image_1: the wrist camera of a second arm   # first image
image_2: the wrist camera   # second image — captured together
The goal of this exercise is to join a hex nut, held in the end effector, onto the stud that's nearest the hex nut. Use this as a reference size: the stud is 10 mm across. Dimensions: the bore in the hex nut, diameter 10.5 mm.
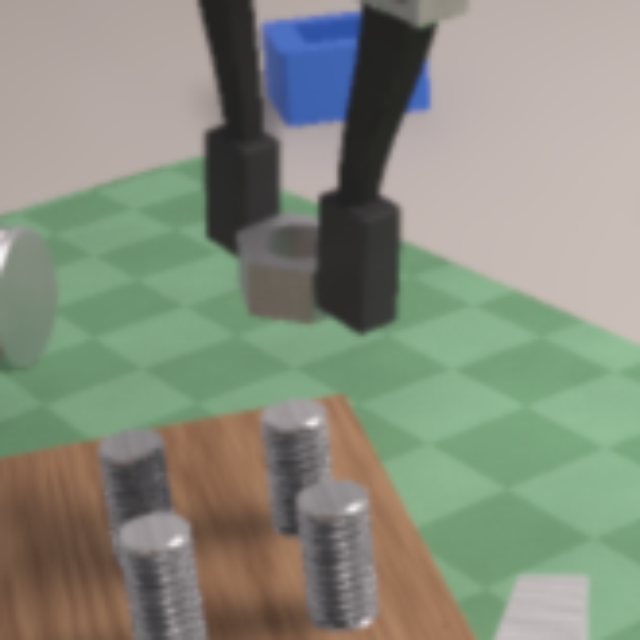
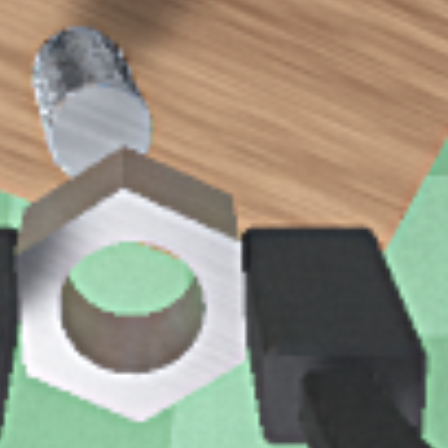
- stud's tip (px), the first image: (293, 412)
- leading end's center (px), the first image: (299, 294)
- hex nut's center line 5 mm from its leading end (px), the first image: (299, 263)
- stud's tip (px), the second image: (101, 134)
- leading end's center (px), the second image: (132, 254)
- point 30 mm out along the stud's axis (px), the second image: (159, 297)
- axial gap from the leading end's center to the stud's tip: 17.6 mm
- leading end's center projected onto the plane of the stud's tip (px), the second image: (102, 165)
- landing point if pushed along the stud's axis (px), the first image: (309, 405)
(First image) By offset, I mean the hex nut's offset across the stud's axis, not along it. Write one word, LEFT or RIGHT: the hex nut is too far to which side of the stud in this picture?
RIGHT
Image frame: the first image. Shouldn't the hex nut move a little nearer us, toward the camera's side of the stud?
Yes
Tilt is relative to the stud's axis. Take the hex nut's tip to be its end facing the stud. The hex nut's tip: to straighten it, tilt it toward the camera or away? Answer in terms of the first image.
Toward, by 8°.
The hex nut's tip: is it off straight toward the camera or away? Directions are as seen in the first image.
Away, by 8°.
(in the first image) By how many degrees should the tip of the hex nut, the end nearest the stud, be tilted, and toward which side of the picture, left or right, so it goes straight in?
5° to the right
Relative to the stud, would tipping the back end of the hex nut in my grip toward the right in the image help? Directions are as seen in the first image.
No
